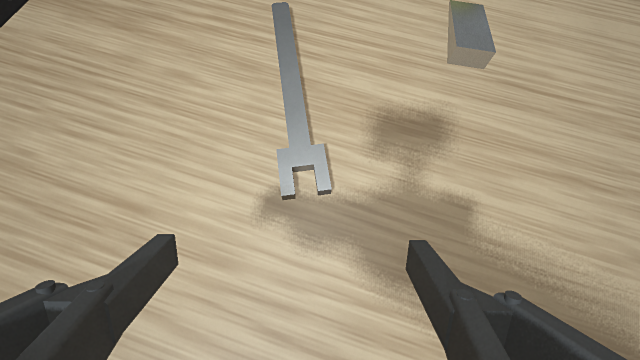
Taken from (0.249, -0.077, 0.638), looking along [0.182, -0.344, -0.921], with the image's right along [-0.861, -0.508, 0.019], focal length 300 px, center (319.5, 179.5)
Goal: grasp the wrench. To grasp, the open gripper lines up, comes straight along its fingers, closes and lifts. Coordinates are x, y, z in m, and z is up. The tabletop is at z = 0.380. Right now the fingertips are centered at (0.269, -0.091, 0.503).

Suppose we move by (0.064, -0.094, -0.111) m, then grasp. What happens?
It swings in the fingers, since they grip too far from its center of mass.

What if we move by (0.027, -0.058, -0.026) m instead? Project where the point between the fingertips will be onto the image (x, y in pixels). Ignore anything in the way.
(308, 152)

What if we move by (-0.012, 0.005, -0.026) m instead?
(310, 282)
